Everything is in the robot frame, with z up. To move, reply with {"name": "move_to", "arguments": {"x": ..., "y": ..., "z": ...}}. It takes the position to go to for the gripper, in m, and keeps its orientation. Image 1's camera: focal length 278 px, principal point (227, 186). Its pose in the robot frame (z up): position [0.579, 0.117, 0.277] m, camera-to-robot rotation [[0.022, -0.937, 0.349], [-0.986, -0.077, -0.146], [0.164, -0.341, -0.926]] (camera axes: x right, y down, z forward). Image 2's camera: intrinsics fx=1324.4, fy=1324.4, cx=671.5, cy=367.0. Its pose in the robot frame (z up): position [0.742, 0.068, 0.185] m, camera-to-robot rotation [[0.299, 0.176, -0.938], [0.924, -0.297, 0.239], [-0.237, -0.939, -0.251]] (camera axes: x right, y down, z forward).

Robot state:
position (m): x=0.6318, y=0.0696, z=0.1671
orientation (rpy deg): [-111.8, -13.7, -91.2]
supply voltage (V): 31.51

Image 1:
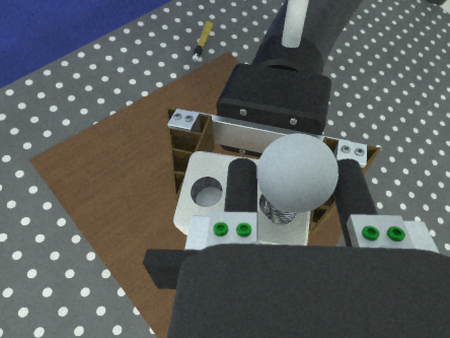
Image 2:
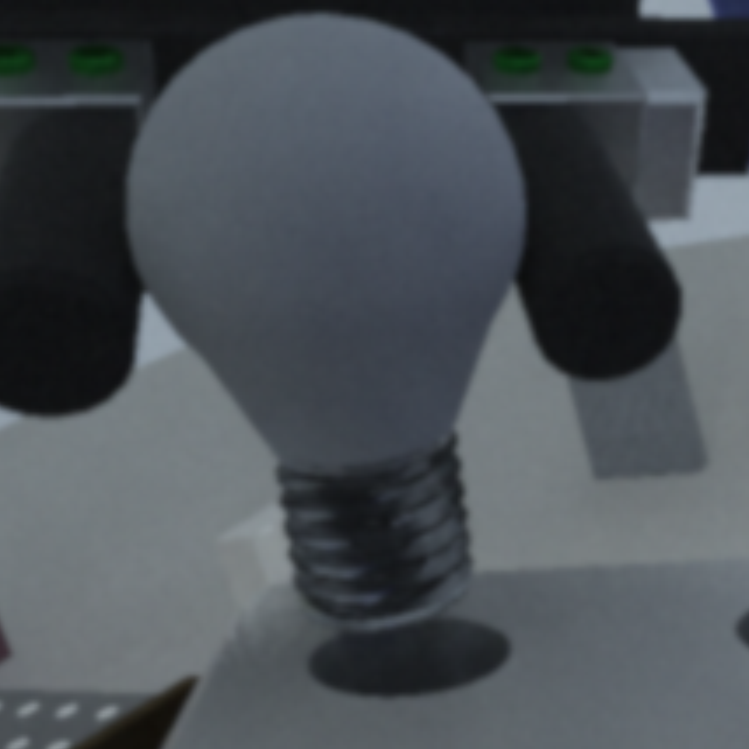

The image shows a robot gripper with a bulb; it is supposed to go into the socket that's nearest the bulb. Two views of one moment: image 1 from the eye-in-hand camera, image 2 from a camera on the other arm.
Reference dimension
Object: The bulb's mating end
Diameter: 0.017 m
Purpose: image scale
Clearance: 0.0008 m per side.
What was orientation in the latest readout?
[-111.8, -13.7, -91.2]
